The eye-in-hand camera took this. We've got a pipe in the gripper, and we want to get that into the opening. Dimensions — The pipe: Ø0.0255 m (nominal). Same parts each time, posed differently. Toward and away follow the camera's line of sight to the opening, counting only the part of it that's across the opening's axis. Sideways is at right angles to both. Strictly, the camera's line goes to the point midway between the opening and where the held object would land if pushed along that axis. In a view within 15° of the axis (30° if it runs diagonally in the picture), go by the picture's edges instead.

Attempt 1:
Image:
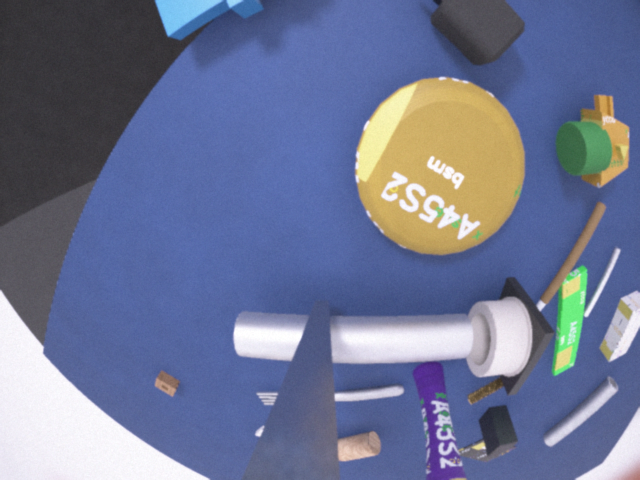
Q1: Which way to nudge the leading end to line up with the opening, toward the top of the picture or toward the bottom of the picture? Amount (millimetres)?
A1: down, 2.7 mm
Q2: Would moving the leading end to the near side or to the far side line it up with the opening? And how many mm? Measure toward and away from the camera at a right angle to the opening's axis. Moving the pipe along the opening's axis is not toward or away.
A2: near side, 0.7 mm
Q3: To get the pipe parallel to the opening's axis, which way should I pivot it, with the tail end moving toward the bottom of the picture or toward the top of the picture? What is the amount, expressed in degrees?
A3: up, 1°
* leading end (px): [463, 335]
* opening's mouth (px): [478, 339]
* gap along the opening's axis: 9.9 mm

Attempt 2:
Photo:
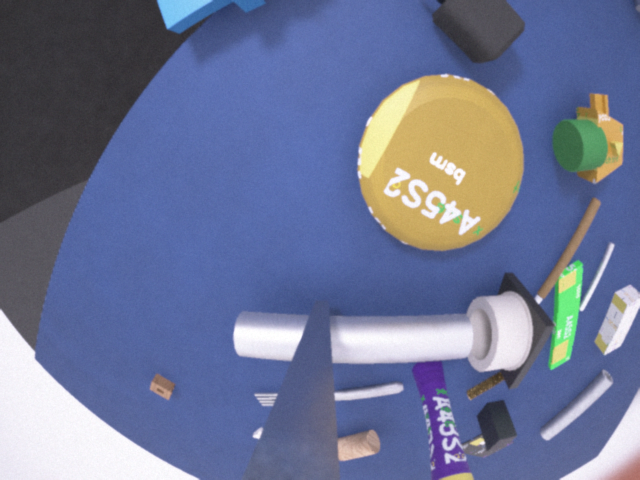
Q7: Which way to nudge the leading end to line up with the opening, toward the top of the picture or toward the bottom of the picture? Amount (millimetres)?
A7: 0.0 mm
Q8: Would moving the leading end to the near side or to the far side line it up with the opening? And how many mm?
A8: 0.0 mm
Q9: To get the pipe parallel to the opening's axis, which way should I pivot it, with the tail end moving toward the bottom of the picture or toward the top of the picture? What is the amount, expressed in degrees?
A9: 0°
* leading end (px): [463, 335]
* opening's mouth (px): [479, 334]
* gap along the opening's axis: 10.7 mm

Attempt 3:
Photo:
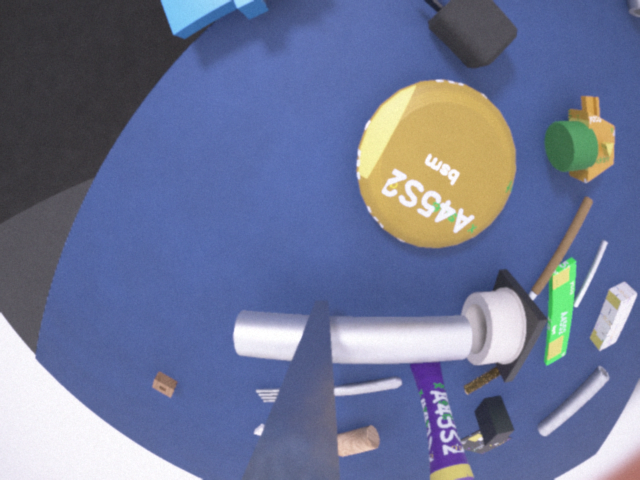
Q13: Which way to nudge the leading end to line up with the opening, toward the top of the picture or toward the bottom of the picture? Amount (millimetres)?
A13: up, 4.2 mm
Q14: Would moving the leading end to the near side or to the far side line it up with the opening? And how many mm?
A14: far side, 4.2 mm
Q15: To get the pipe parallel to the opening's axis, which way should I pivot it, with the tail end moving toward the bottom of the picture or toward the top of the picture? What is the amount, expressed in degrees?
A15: down, 1°
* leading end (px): [462, 337]
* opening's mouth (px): [474, 329]
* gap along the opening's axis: 10.8 mm

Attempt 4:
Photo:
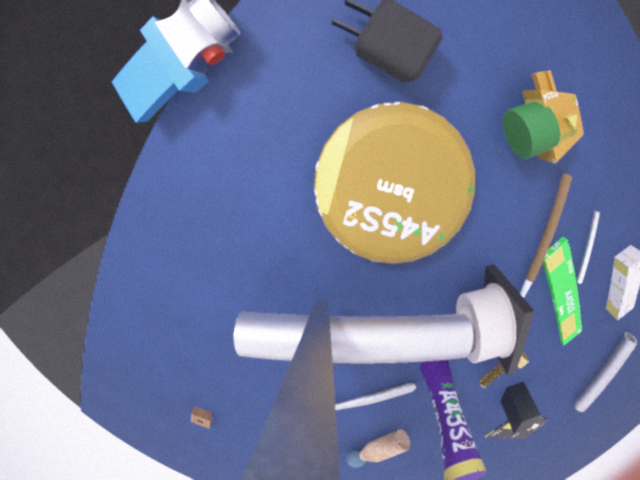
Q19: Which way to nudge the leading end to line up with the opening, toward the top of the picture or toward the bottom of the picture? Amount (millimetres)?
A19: up, 3.5 mm
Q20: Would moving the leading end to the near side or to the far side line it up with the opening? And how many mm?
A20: far side, 11.7 mm
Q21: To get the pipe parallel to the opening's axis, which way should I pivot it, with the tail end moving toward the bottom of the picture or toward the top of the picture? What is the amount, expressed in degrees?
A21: down, 9°
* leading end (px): [463, 335]
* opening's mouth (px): [467, 328]
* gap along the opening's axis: 7.1 mm

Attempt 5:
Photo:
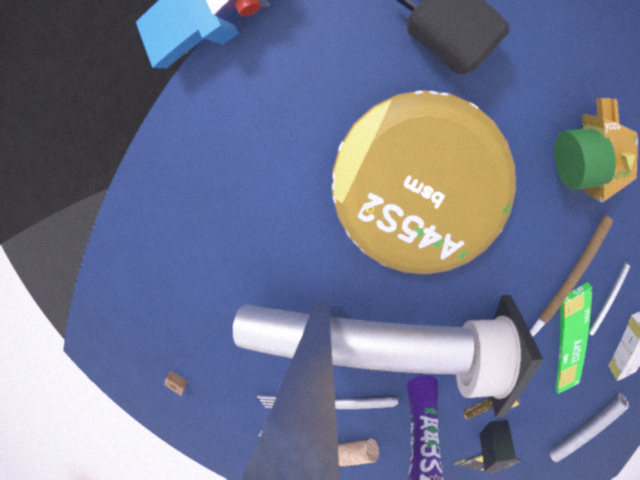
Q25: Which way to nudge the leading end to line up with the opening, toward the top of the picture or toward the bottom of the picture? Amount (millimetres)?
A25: down, 4.7 mm
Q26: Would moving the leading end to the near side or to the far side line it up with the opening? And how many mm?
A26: far side, 7.1 mm
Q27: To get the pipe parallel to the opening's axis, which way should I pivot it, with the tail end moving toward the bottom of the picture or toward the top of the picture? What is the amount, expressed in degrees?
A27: down, 3°
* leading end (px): [465, 350]
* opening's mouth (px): [466, 359]
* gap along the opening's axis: 3.3 mm

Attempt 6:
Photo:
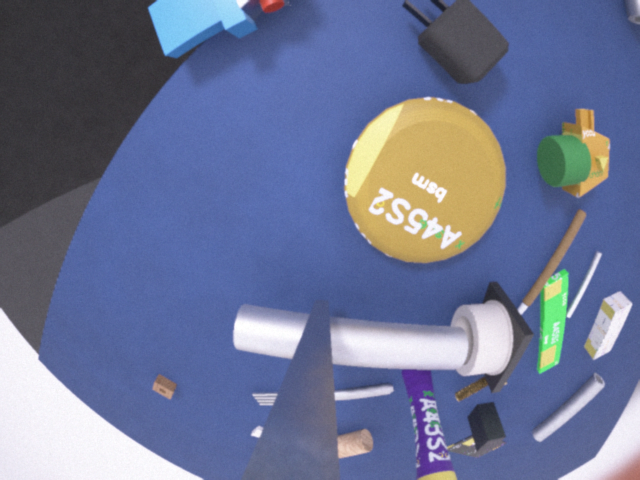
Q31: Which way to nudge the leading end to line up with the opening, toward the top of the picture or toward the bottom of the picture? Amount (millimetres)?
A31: up, 4.1 mm
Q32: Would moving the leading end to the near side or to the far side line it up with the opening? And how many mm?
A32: far side, 4.1 mm
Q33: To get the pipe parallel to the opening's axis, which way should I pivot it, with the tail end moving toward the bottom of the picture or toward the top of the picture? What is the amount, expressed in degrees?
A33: down, 5°
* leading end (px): [457, 347]
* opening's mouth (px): [462, 340]
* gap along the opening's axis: 5.7 mm

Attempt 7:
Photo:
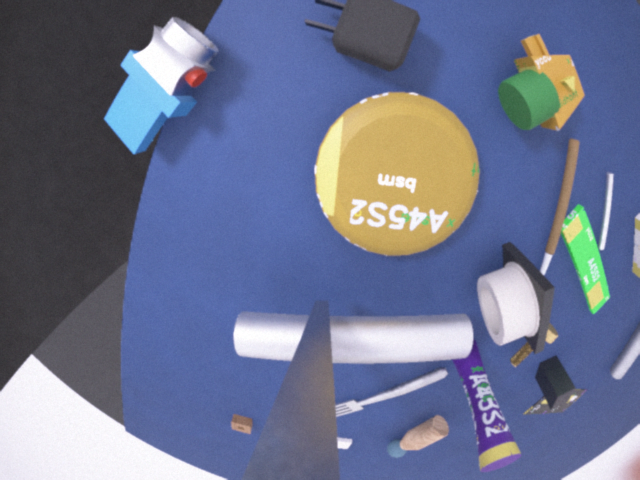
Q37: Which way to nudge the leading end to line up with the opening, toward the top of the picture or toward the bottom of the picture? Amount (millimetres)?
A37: up, 8.5 mm
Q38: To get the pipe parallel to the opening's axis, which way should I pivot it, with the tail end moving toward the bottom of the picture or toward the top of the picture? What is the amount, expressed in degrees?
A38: down, 13°
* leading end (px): [463, 335]
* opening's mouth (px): [490, 311]
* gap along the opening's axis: 21.5 mm

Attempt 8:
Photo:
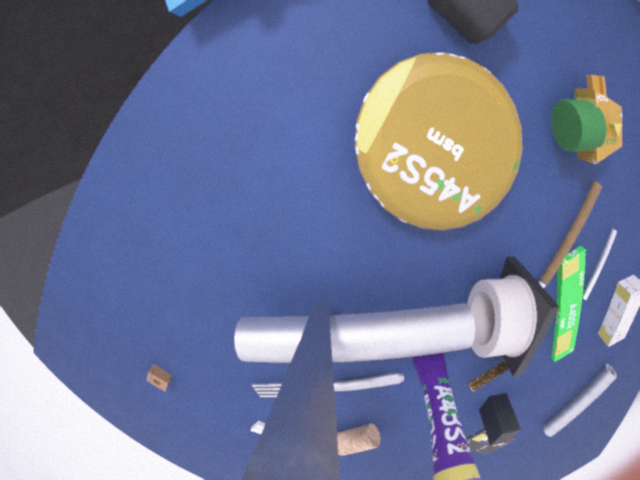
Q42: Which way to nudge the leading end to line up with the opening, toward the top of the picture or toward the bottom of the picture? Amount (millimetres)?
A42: up, 3.4 mm
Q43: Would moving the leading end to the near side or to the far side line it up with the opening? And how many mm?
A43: near side, 2.0 mm
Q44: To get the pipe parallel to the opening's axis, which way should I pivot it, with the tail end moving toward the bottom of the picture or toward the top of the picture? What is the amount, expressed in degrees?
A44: up, 4°
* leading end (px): [465, 326]
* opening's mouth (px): [481, 318]
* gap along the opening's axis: 9.7 mm
